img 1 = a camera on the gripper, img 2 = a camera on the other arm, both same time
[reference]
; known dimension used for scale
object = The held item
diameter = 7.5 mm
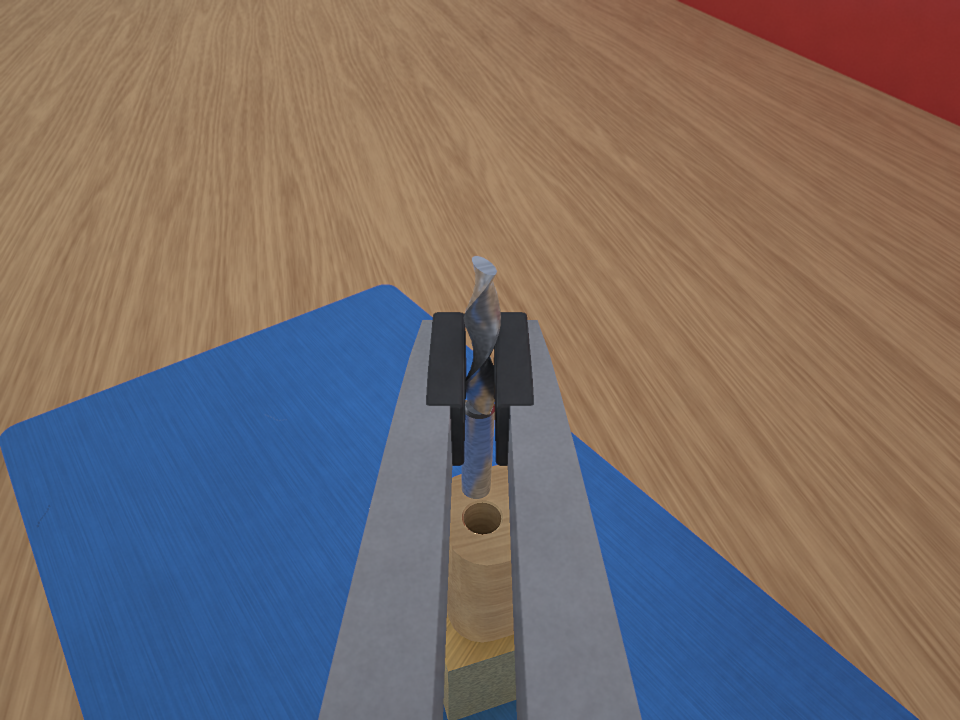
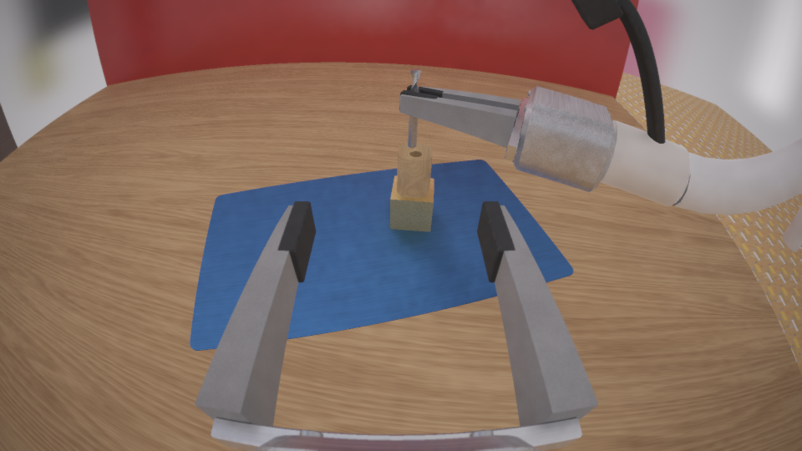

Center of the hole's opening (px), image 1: (482, 517)
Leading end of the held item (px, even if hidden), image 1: (475, 489)
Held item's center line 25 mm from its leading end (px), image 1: (478, 420)
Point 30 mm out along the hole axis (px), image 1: (486, 438)
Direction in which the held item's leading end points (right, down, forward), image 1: [-0.03, 0.76, 0.65]
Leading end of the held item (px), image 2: (411, 146)
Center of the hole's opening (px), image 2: (415, 154)
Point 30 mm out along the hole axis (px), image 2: (417, 122)
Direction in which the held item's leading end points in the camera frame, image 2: [-0.02, 0.75, 0.66]
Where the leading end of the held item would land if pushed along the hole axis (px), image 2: (411, 154)
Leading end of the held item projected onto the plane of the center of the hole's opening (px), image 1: (475, 507)
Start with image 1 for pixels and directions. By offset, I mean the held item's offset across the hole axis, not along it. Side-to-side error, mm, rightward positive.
-2.0 mm
